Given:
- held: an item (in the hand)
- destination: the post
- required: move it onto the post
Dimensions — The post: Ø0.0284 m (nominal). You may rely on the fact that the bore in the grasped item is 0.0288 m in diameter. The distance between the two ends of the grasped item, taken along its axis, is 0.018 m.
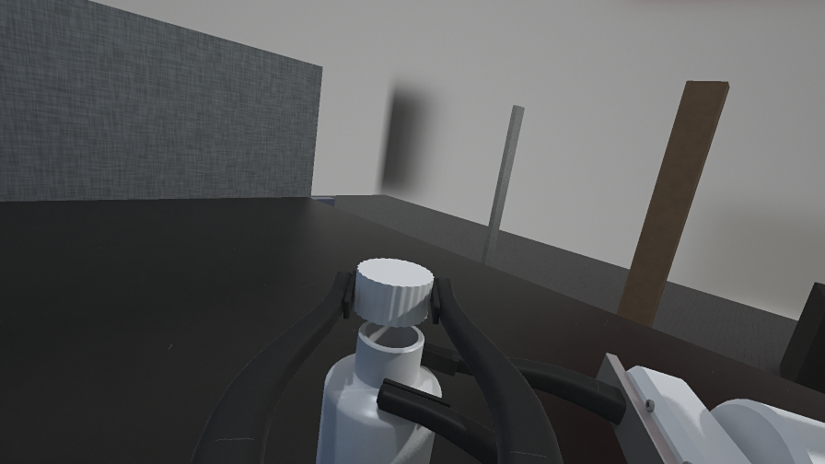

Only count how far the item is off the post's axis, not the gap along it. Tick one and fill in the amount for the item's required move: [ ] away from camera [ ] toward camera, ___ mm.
Toward camera, 7 mm
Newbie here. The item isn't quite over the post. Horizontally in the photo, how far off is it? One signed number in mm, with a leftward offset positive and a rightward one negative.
+2 mm
